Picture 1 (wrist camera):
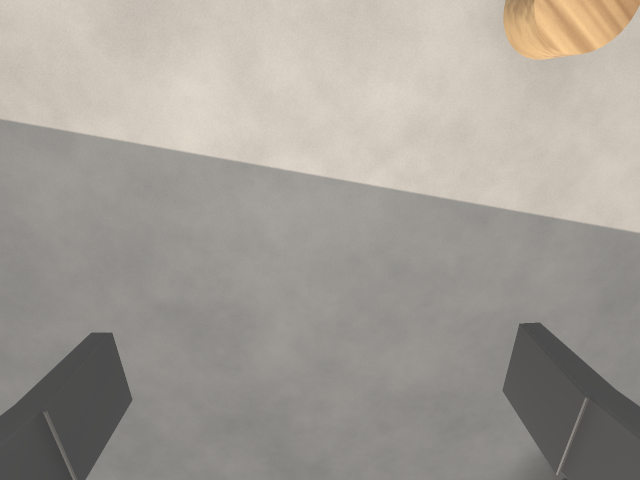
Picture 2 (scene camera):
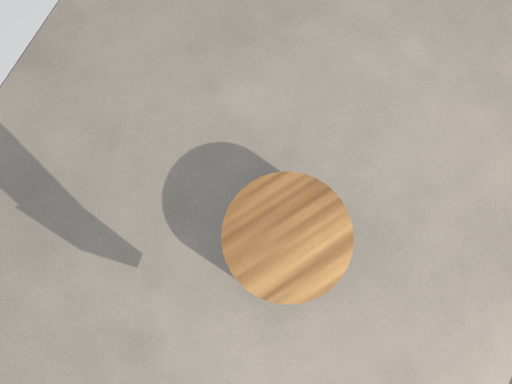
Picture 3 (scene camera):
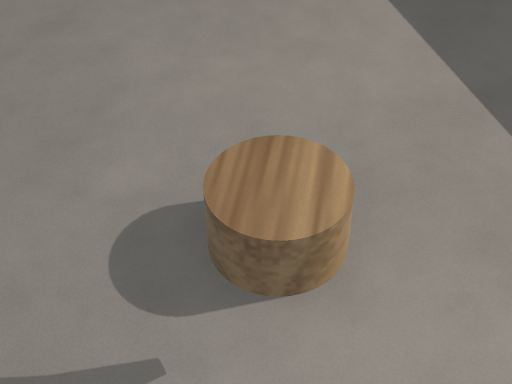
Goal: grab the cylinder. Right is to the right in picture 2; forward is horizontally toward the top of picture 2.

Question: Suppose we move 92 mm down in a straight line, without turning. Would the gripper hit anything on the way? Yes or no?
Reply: No
